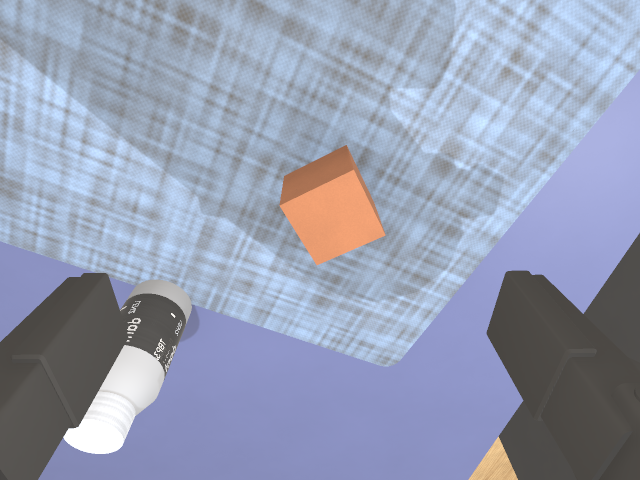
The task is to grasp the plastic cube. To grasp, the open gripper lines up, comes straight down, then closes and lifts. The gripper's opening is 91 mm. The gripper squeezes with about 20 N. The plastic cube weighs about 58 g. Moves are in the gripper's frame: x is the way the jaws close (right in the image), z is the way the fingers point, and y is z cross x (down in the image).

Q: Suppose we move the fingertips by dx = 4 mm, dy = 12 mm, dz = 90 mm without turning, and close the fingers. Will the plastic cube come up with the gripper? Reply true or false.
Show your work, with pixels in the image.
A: Open fingertips: (218, 197) and (416, 197)
Their height above the table: 48 mm
Way in: clear.
Between the pads: nothing. They close 8 mm short of it.
Answer: false
